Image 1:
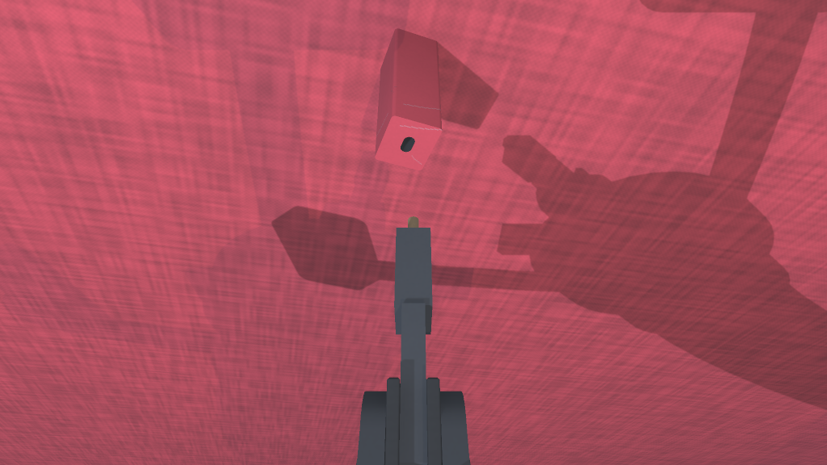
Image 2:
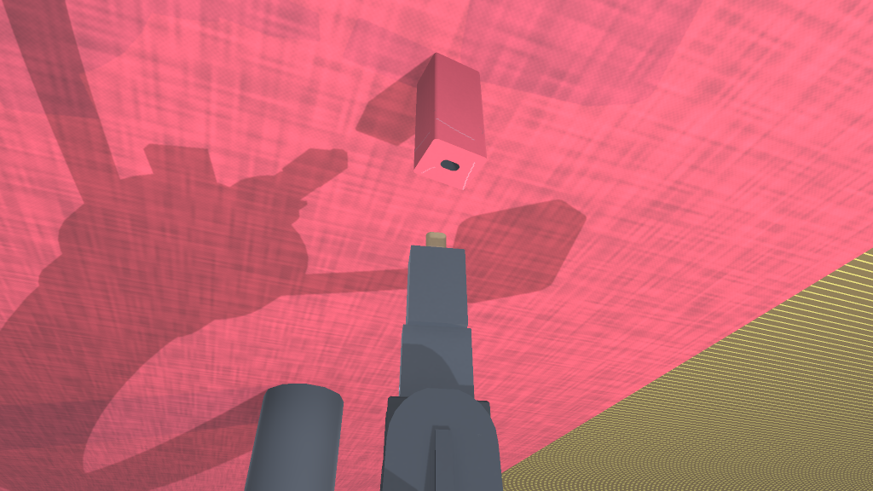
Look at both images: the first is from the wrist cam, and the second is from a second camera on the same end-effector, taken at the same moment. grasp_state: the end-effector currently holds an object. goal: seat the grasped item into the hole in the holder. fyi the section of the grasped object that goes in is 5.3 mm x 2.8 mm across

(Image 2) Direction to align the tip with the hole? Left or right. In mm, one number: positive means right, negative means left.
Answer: +4.0
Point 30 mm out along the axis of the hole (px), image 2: [451, 248]
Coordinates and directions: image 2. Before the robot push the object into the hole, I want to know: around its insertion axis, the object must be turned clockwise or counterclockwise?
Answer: Clockwise
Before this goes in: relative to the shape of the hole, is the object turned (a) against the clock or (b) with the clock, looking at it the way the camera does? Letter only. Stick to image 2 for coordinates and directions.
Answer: a
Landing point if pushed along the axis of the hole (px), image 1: [413, 154]
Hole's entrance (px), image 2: [449, 165]
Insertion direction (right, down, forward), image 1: [0.00, -0.79, 0.62]
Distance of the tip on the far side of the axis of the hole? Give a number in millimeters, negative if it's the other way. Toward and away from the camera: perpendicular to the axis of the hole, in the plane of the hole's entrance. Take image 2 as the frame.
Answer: +1.0
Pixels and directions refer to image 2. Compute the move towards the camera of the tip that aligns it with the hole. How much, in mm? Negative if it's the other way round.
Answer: +1.0
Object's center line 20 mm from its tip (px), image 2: [436, 301]
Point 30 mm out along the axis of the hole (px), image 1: [406, 229]
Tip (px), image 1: [413, 222]
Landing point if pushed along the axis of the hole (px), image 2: [436, 168]
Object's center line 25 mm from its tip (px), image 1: [413, 308]
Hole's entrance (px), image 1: [407, 144]
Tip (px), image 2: [436, 235]
